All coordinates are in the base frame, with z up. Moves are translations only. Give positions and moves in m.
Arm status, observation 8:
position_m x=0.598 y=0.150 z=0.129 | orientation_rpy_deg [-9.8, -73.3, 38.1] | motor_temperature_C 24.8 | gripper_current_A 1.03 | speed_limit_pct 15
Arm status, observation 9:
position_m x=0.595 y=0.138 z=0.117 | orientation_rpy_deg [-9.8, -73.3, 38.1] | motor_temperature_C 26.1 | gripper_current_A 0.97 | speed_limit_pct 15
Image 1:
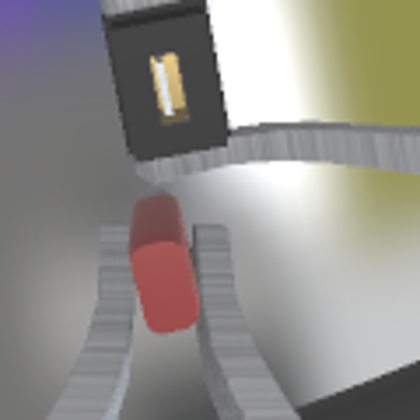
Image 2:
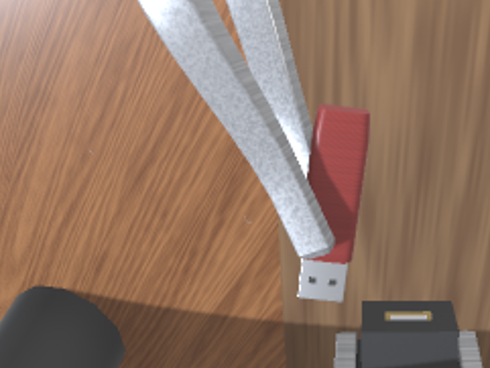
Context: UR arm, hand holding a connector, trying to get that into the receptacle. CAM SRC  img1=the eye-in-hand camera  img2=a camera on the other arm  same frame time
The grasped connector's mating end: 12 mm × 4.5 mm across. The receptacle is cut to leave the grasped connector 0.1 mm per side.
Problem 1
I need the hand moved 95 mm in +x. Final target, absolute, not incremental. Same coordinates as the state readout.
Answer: x=0.690 y=0.138 z=0.117
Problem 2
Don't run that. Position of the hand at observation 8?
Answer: x=0.598 y=0.150 z=0.129
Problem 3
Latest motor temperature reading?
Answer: 26.1 C
